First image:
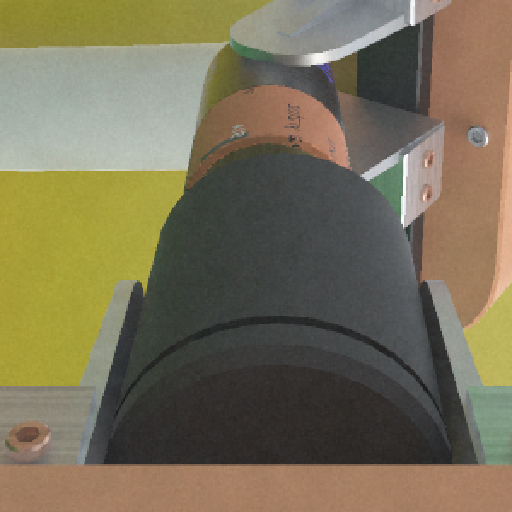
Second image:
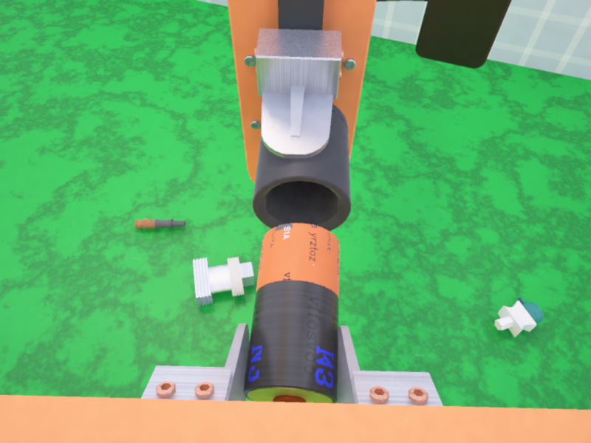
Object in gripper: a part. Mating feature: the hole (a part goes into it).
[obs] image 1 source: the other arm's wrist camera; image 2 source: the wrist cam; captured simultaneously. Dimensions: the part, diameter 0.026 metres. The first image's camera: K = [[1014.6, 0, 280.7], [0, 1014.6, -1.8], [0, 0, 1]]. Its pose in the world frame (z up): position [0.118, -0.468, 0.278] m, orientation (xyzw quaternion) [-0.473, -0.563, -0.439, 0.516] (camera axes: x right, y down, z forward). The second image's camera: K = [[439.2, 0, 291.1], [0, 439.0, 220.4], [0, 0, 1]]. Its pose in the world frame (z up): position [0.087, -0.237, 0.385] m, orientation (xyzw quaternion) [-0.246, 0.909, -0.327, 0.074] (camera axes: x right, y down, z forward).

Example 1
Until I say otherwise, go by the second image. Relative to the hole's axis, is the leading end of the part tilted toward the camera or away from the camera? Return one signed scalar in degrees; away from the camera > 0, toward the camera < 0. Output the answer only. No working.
-1
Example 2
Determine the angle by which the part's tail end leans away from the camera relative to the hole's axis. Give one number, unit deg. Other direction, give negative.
1
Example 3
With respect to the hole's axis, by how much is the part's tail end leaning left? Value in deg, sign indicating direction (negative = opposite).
2
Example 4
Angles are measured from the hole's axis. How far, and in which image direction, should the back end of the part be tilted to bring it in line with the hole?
2° to the right
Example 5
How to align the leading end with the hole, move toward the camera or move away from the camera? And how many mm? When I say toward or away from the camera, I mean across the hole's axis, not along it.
2.3 mm toward
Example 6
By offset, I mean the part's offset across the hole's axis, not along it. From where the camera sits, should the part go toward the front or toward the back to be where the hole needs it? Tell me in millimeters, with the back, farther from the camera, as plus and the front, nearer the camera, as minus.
-2.3 mm
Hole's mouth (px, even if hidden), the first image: (283, 267)
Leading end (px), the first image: (268, 216)
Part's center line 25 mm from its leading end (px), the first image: (269, 146)
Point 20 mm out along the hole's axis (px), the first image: (285, 195)
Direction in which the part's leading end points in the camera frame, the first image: [0.01, 0.28, -0.96]
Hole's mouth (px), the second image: (301, 209)
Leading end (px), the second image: (301, 243)
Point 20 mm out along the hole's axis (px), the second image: (299, 258)
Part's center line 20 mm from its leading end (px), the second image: (297, 298)
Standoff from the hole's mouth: 12.9 mm
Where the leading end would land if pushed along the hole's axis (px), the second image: (302, 213)
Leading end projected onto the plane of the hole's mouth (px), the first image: (266, 265)
